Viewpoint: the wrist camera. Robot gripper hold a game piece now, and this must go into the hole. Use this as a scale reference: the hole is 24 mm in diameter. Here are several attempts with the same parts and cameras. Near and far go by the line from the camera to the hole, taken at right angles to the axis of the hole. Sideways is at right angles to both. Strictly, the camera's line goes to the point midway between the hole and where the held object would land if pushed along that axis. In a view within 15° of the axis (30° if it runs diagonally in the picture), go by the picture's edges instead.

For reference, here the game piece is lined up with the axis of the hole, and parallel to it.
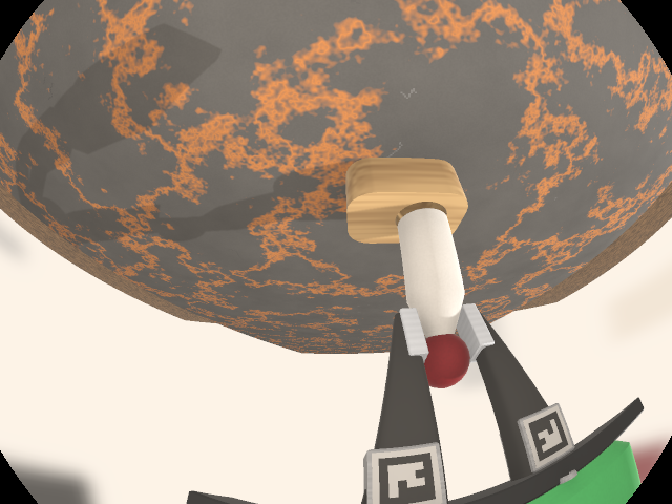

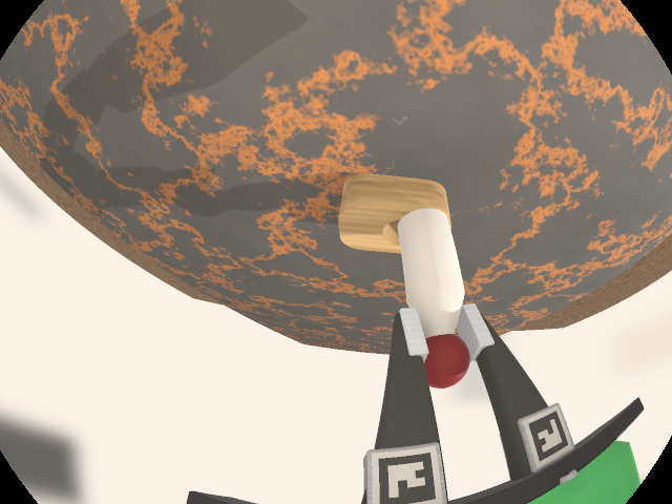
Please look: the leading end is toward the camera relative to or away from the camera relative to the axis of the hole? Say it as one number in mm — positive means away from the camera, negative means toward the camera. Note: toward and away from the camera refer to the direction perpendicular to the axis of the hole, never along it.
-11.1

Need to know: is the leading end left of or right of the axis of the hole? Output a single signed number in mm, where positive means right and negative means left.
7.6

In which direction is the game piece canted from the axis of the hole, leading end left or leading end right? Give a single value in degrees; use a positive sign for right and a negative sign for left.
-8

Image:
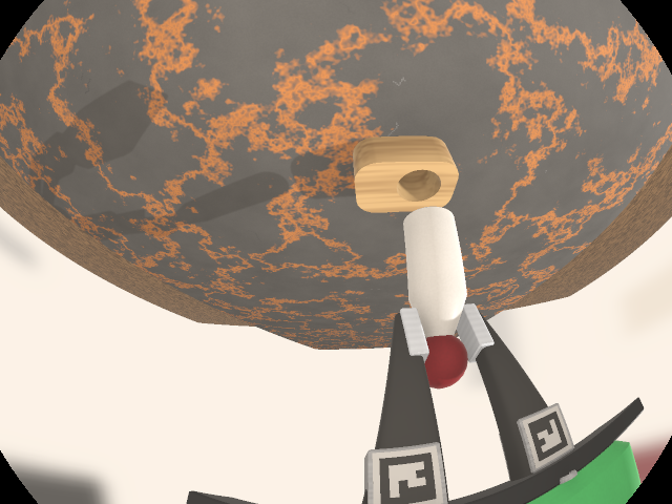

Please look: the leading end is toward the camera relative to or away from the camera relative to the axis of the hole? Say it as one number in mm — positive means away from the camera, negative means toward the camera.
-6.1

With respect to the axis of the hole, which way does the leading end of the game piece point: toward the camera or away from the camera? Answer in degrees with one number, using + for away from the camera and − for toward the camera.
-2

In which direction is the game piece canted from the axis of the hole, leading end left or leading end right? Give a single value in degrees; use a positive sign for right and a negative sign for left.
4

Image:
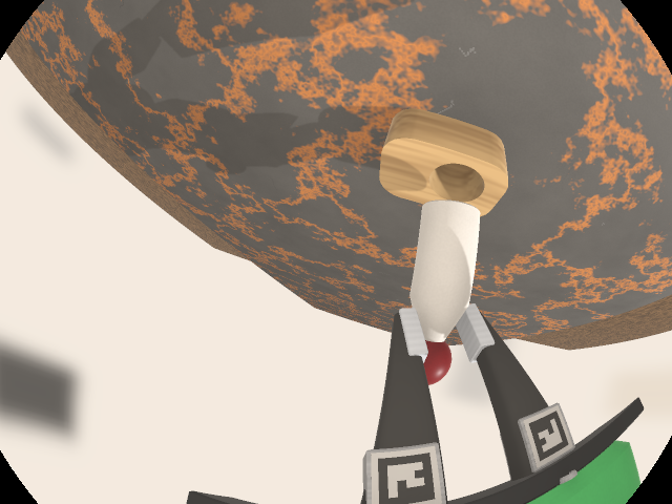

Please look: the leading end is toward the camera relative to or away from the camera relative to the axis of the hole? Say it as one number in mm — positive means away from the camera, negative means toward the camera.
-1.6

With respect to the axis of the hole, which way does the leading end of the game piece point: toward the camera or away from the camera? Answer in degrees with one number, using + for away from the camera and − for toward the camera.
-19

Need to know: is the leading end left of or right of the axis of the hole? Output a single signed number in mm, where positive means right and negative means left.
-1.2

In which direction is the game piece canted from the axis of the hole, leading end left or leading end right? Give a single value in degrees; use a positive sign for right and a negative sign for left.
-2

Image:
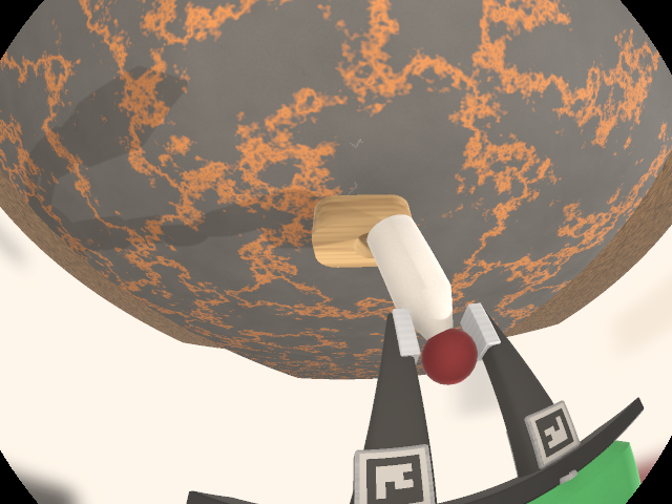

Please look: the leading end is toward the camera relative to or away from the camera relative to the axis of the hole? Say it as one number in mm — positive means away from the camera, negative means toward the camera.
-19.6

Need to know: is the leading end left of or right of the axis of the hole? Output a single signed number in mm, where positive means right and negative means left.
7.9

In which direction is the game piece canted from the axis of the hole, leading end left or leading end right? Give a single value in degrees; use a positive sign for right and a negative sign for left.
-16

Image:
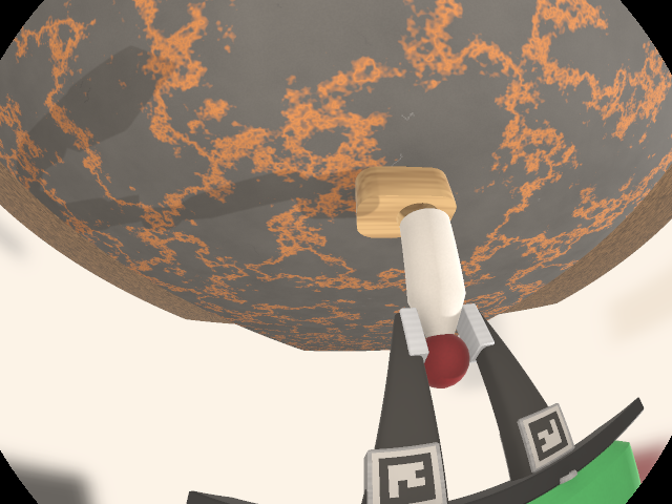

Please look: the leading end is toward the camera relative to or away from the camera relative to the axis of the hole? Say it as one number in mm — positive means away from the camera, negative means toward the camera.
-17.9

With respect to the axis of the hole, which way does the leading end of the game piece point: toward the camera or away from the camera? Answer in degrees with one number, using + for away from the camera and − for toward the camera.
0

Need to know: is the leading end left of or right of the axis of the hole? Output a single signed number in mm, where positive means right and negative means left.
2.6

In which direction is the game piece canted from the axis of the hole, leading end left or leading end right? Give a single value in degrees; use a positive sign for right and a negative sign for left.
1

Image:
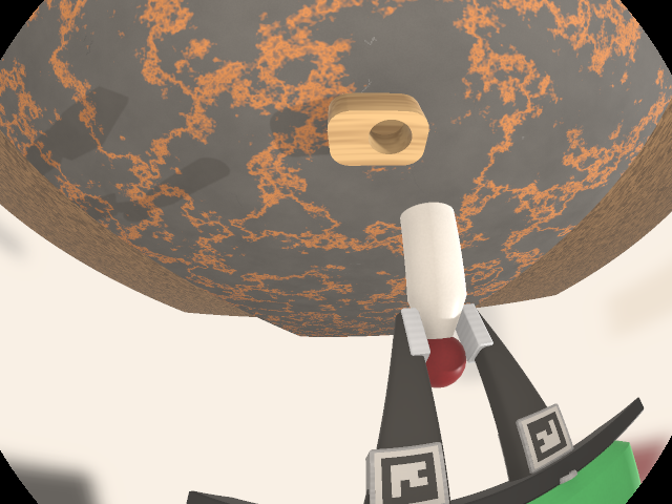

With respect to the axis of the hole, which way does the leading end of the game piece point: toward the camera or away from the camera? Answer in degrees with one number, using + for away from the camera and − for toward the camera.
-9

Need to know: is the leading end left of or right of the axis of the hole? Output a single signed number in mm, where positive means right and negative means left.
7.9

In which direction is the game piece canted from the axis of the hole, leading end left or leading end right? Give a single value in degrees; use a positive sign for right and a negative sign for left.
3

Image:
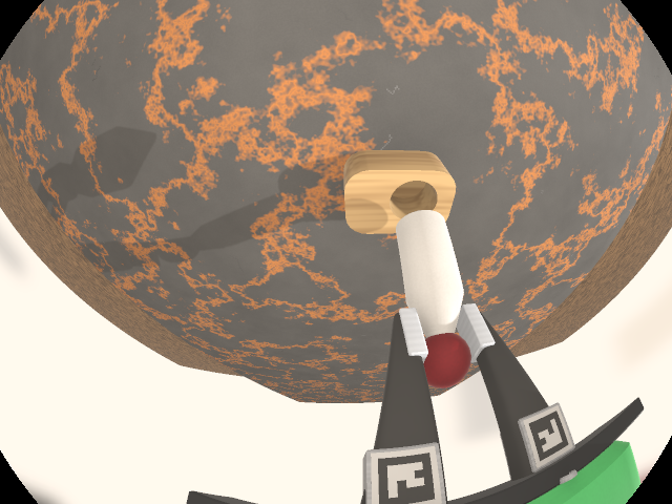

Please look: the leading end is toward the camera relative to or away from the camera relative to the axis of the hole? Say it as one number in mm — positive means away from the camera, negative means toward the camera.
2.9

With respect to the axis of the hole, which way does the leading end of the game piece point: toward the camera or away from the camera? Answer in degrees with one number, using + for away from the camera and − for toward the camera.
-10

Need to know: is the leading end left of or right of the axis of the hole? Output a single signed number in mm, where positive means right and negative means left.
-1.0

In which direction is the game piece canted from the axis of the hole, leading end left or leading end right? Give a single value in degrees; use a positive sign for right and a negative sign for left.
4
